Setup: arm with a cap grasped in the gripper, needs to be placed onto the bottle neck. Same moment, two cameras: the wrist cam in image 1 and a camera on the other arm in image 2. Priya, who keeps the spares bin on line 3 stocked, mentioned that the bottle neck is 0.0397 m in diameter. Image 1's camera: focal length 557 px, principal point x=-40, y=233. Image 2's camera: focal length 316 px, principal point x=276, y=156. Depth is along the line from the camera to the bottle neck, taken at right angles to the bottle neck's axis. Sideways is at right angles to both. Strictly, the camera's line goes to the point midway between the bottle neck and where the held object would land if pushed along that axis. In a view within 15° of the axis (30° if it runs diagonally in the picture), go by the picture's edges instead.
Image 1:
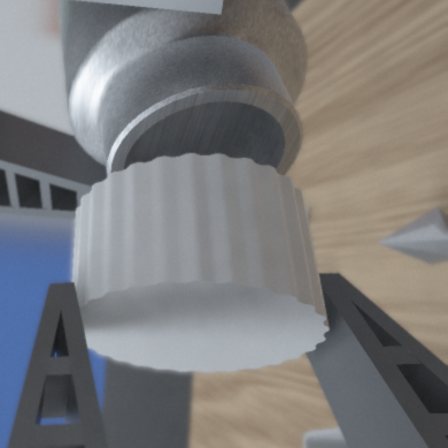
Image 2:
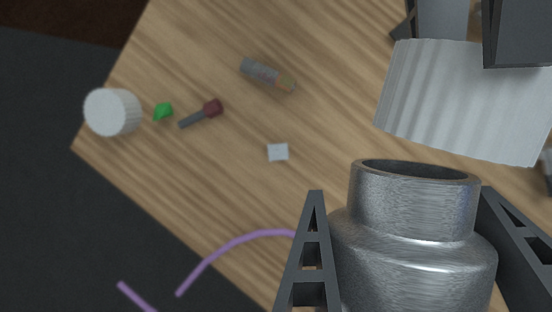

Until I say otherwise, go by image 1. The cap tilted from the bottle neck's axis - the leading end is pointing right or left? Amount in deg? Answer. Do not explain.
8.7 deg right
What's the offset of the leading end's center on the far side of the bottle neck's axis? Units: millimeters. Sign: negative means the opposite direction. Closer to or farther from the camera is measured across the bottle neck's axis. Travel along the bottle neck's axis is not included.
5
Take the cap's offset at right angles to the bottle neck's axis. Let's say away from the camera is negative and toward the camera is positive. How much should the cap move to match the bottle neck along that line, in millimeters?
+5 mm
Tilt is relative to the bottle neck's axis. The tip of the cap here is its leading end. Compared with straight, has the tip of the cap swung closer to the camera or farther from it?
closer
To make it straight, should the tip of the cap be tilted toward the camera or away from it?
The tip should be tilted 5.3° away from the camera.
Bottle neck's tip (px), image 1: x=201, y=162
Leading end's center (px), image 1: x=182, y=220
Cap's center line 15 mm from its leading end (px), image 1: x=186, y=283
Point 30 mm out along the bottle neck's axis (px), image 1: x=236, y=277
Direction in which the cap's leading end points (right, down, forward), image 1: [0.15, -0.85, 0.50]
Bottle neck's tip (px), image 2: x=412, y=168
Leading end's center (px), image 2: x=445, y=141
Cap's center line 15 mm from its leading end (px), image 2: x=462, y=93
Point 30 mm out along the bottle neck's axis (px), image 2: x=425, y=75
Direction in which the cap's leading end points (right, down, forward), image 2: [-0.20, 0.94, 0.27]
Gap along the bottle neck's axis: 10 mm
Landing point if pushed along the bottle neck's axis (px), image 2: x=440, y=172
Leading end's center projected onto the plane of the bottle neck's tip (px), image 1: x=174, y=186
